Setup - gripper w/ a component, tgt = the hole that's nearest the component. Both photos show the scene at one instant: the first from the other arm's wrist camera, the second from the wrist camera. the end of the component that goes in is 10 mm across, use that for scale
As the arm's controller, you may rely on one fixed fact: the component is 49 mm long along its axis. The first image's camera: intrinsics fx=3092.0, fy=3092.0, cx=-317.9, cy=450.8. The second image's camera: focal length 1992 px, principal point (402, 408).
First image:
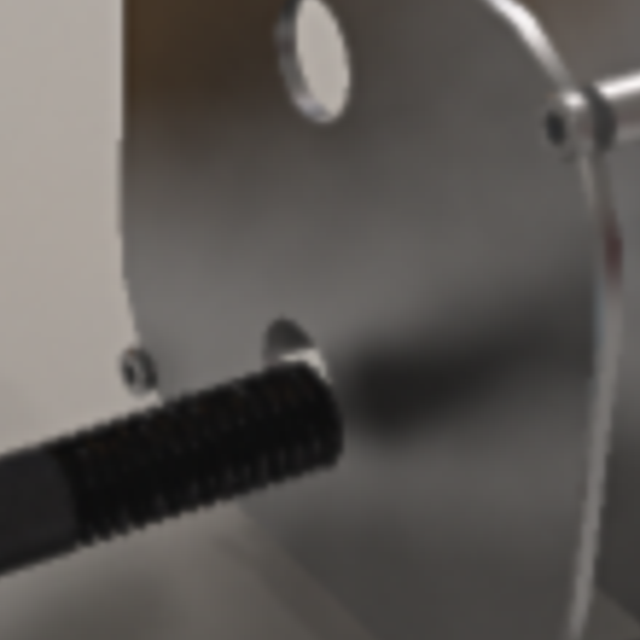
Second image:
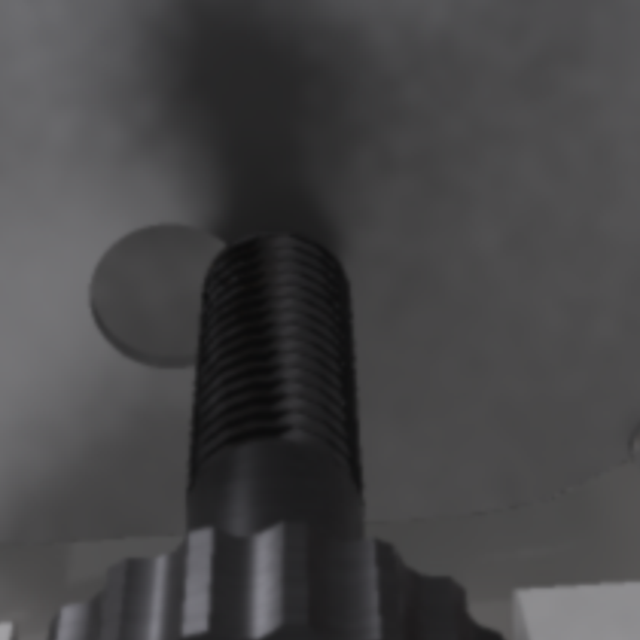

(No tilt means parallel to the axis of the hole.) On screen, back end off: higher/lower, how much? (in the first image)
Lower, 2°
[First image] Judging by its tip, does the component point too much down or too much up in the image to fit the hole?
up
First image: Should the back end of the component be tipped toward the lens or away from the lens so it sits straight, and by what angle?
Toward the lens, 4°
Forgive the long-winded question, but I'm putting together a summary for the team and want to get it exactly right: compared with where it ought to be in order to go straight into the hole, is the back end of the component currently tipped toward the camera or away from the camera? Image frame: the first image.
Away
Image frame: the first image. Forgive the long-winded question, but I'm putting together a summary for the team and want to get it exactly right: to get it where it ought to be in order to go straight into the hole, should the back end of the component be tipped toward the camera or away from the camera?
Toward
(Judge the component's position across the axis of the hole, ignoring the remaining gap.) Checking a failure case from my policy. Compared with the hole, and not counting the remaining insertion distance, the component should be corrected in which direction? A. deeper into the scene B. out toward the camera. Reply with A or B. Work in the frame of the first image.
A
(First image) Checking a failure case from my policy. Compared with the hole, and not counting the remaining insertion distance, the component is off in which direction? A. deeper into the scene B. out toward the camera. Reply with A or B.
B
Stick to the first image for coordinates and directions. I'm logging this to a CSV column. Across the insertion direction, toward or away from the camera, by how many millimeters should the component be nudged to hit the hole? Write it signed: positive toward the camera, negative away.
-6.3
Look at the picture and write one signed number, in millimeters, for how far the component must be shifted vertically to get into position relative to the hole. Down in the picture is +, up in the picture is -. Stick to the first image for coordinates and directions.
-3.3 mm
